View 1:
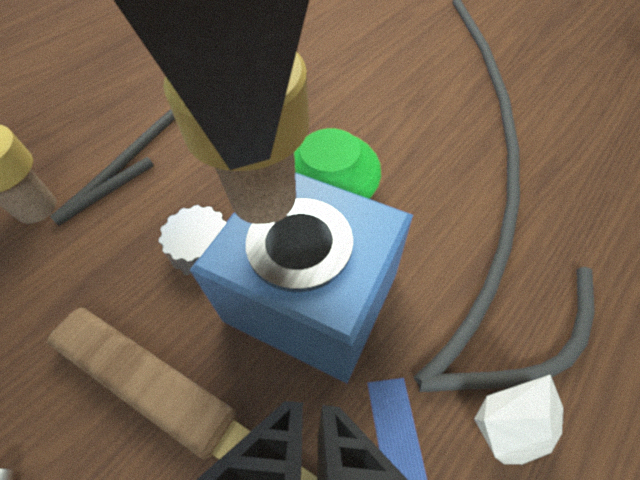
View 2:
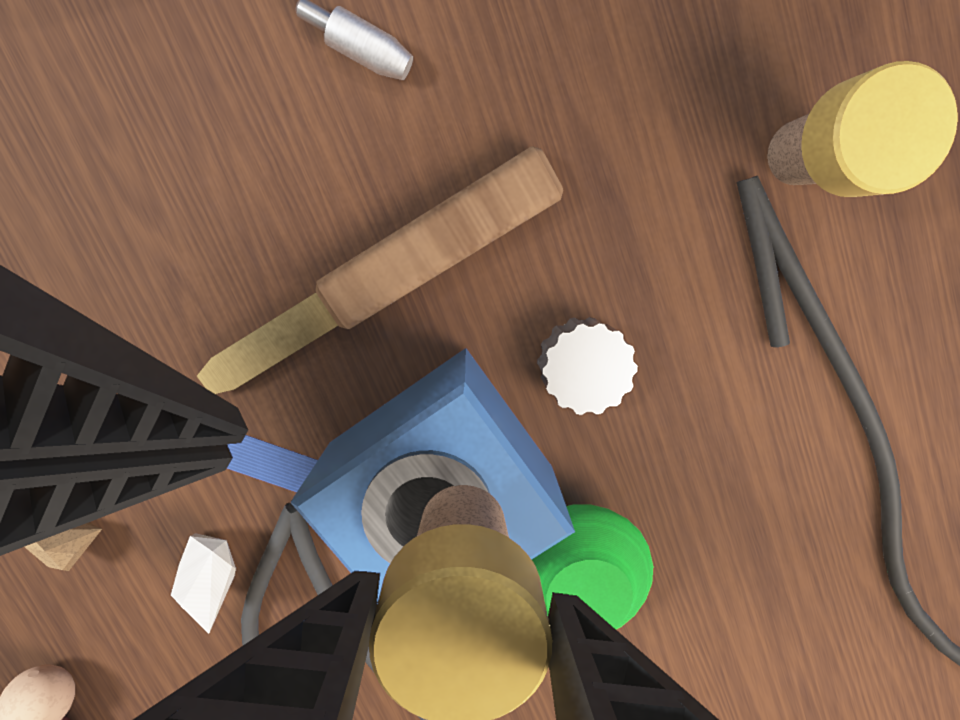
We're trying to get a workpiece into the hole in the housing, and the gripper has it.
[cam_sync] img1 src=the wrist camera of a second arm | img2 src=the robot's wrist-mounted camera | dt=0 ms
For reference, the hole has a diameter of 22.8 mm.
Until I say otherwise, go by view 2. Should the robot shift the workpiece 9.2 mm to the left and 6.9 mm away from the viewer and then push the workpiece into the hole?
Yes. It's already straight, so go ahead.

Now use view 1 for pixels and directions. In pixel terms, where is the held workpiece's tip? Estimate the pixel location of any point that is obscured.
[264, 198]

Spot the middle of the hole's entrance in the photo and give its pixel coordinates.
[299, 240]

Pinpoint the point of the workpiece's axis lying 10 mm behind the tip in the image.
[258, 175]

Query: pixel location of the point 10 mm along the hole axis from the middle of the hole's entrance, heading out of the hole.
[296, 222]

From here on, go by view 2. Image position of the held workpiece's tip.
[463, 523]

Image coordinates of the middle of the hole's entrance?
[427, 516]

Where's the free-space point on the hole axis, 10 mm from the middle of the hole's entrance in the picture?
[424, 535]

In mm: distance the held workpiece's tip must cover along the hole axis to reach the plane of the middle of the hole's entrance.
14.9 mm

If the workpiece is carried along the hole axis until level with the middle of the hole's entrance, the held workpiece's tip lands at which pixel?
[463, 495]

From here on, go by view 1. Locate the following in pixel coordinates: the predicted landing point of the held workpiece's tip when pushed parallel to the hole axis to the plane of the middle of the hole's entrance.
[270, 226]
